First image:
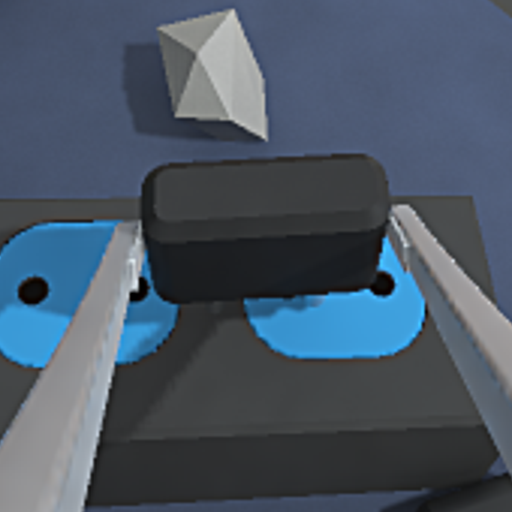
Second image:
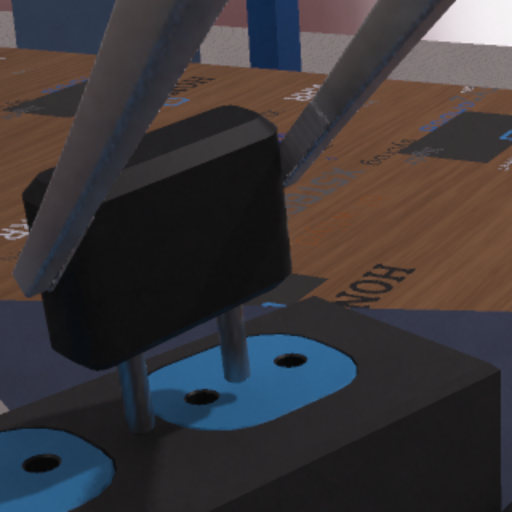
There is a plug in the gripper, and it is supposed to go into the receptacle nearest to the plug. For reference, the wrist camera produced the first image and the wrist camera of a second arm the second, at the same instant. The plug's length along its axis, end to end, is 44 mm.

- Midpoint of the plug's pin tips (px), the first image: [264, 300]
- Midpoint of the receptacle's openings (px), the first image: [334, 284]
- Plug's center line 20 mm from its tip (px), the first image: [264, 254]
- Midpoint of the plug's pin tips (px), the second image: [191, 402]
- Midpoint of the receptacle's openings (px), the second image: [247, 378]
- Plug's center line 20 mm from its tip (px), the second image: [174, 291]
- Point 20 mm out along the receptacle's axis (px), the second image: [240, 266]
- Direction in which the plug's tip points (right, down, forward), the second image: [0.07, 0.91, 0.41]
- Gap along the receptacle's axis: 2.2 mm
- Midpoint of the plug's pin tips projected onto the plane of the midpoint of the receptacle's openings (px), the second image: [192, 415]
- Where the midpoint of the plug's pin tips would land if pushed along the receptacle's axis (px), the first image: [263, 305]
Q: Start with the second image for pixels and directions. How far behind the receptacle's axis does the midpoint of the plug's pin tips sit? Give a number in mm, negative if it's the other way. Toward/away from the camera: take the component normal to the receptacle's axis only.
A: -11.8
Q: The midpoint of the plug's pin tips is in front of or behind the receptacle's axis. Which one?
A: In front
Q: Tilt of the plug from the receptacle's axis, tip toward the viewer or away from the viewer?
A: Away
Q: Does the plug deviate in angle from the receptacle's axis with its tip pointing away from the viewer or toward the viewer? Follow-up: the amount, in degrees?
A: 5° away
